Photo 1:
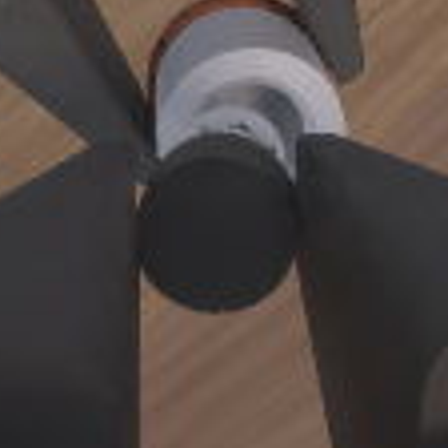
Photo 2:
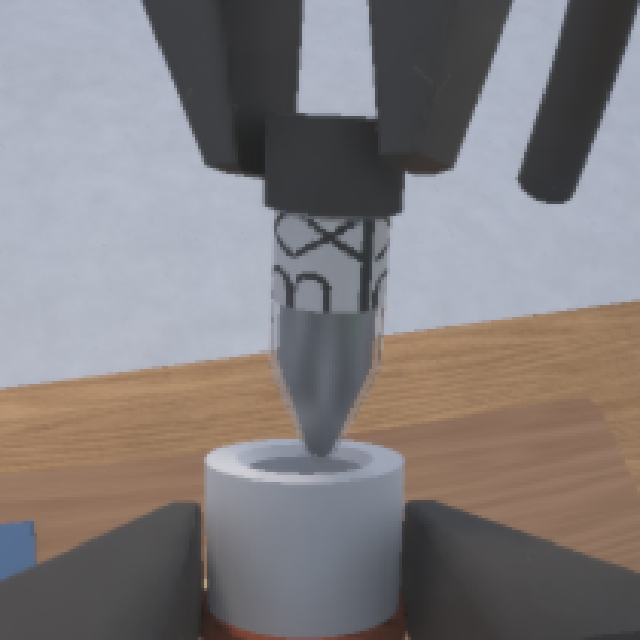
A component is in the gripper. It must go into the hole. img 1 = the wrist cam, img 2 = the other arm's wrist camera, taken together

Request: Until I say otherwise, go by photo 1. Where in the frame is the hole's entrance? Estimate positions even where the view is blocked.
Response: (251, 139)
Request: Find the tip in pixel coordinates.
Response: (235, 136)
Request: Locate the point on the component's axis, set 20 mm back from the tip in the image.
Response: (228, 171)
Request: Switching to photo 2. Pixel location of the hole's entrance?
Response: (304, 458)
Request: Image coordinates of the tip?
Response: (319, 457)
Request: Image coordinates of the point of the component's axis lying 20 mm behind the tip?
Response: (327, 322)
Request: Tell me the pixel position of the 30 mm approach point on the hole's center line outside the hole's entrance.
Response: (305, 249)
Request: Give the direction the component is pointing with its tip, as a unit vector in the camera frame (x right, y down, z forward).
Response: [-0.03, 0.96, 0.29]
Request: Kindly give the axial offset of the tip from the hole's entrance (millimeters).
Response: 0.5
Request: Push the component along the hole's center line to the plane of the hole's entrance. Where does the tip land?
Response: (318, 460)
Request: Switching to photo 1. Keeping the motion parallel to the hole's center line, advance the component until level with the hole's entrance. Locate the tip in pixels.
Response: (235, 135)
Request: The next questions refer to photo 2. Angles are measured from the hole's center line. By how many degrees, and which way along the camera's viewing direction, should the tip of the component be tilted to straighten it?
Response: 11° toward the camera
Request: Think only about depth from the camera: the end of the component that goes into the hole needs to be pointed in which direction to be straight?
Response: Toward the camera
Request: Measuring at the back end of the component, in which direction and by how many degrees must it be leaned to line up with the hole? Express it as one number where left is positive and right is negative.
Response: +3°
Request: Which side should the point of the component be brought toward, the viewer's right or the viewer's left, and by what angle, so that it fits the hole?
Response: The viewer's right, 3°
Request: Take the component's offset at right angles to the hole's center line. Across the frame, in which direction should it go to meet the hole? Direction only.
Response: left
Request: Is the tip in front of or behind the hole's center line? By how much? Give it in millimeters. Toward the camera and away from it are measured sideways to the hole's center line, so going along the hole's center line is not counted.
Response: 1.7 mm in front
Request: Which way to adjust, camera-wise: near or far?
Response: Far.
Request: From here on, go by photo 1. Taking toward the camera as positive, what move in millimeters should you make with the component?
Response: -1.2 mm
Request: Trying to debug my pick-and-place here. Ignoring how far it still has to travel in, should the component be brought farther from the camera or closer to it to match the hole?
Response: Farther
